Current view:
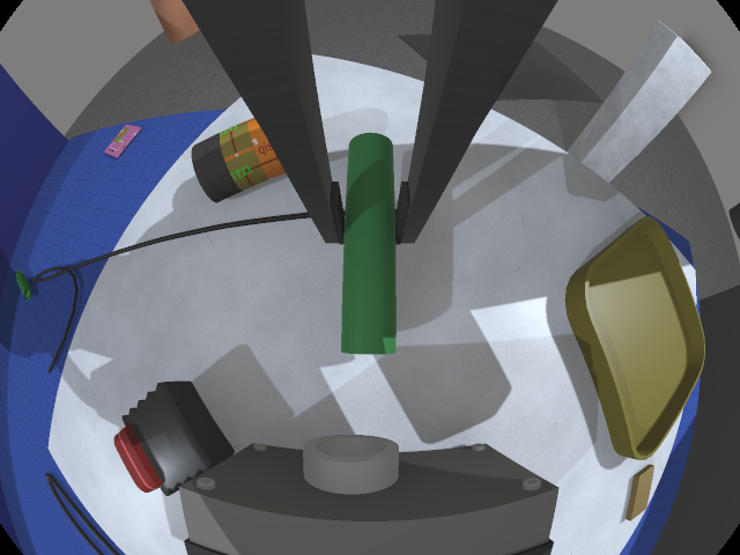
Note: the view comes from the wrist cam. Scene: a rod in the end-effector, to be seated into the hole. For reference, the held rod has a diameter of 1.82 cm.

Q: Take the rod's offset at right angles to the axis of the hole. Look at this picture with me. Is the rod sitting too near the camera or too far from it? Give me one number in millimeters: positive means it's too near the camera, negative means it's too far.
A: -5 mm
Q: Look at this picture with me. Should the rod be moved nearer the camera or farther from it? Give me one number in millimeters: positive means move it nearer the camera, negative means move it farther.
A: +5 mm
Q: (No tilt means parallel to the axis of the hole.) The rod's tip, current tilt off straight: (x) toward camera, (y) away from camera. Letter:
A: y
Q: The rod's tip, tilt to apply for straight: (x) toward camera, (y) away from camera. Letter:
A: x
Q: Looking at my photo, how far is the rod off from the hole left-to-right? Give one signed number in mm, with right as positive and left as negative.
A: +6 mm
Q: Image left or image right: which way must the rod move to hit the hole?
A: Image left
